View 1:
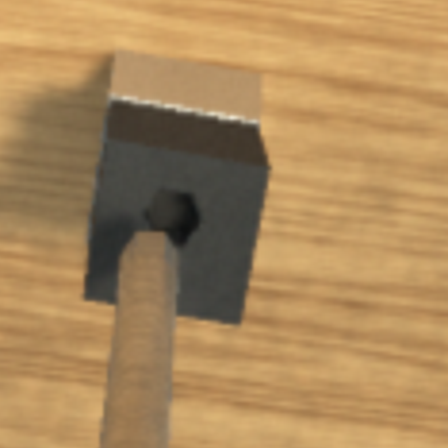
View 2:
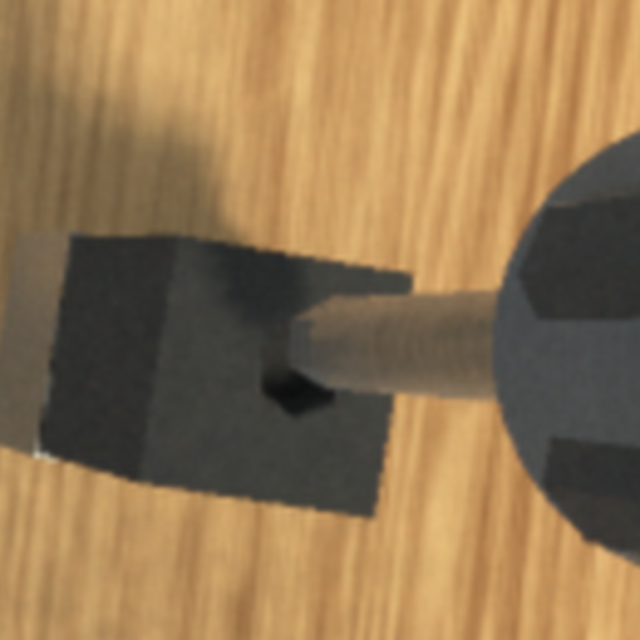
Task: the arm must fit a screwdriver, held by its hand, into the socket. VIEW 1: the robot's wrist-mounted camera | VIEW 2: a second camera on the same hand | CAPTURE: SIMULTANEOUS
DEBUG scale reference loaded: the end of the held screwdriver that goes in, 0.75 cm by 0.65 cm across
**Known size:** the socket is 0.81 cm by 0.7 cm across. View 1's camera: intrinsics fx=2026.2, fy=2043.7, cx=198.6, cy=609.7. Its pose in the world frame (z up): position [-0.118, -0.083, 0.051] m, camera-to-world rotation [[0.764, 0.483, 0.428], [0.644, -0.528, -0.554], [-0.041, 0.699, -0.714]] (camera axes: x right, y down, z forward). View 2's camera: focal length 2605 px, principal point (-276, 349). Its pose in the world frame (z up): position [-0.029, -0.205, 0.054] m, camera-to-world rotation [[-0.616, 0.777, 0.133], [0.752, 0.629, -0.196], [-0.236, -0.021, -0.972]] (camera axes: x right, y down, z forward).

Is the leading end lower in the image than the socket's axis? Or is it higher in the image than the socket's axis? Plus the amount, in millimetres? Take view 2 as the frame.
Higher, 2.8 mm

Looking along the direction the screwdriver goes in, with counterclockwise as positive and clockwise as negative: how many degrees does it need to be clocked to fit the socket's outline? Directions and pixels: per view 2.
-8°

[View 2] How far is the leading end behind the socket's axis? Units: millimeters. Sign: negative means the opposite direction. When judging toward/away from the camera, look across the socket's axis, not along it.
-2.6

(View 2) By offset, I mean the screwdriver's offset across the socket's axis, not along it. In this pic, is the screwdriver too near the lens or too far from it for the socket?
Too near

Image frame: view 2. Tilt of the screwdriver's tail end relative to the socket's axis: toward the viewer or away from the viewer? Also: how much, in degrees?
Toward, 8°

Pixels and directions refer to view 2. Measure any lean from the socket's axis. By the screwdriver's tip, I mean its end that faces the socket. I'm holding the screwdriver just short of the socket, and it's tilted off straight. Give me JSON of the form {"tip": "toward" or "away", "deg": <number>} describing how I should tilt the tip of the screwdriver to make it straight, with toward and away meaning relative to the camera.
{"tip": "toward", "deg": 8}

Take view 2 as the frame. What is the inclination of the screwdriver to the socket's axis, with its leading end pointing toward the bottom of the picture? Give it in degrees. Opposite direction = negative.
1

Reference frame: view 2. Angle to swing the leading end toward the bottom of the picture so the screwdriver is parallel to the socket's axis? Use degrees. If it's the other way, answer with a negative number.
-1
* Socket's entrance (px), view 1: (172, 218)
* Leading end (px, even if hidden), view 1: (150, 254)
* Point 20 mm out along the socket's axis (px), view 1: (174, 252)
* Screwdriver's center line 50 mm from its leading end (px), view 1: (136, 417)
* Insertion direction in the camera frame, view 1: [-0.03, -0.39, 0.92]
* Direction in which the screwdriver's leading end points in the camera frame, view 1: [0.01, -0.51, 0.86]
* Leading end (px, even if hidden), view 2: (326, 343)
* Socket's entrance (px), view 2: (301, 372)
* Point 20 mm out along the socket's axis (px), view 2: (388, 384)
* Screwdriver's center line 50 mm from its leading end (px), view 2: (508, 345)
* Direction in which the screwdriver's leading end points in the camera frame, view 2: [-0.01, -0.01, 1.00]
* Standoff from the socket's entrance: 11.9 mm
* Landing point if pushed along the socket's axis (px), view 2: (277, 338)
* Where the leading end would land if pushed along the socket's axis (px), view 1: (150, 234)
